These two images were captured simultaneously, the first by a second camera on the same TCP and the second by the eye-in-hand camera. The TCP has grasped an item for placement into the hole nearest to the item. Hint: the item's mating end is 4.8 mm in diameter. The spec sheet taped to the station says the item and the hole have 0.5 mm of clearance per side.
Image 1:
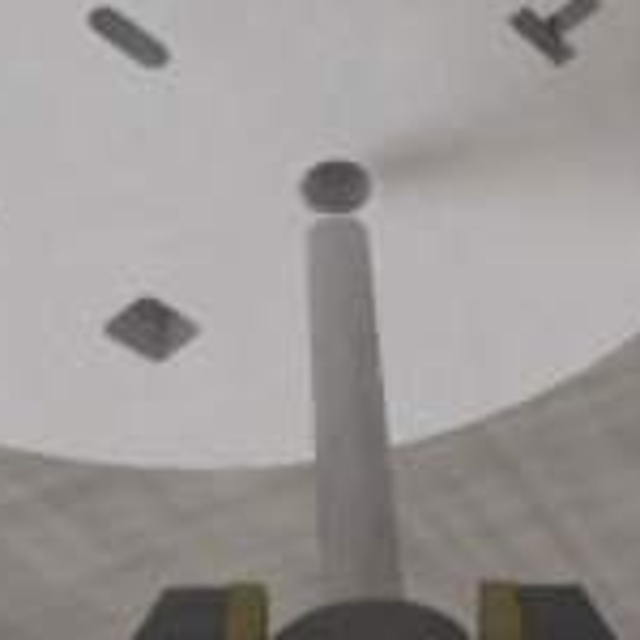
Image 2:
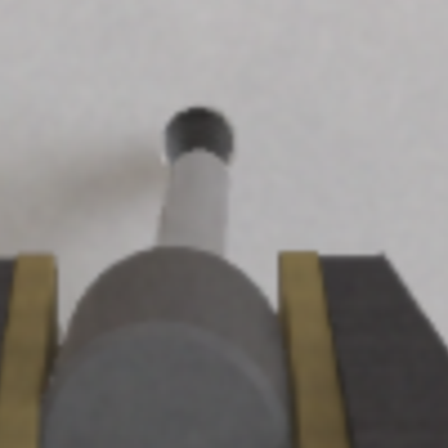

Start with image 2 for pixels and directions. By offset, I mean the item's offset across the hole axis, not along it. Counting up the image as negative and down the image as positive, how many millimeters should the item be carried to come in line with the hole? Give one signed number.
-1.2 mm
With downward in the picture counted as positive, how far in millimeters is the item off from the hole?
+1.2 mm
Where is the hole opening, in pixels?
(198, 143)
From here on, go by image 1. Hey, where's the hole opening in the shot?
(337, 190)
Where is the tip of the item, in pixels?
(337, 238)
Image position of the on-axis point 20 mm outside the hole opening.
(333, 388)
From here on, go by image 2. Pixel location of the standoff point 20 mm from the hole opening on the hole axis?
(205, 217)
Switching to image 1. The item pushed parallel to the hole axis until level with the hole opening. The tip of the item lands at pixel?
(338, 179)
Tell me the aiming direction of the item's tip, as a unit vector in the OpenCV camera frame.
[-0.08, -0.63, 0.77]
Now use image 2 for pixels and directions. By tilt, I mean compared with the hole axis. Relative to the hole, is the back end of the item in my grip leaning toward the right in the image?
No
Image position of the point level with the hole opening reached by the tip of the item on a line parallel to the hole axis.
(196, 158)
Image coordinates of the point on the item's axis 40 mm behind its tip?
(167, 411)
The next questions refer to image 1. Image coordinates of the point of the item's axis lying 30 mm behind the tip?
(363, 602)
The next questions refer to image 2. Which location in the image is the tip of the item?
(199, 181)
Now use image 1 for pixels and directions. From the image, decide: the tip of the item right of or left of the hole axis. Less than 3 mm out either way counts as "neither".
neither
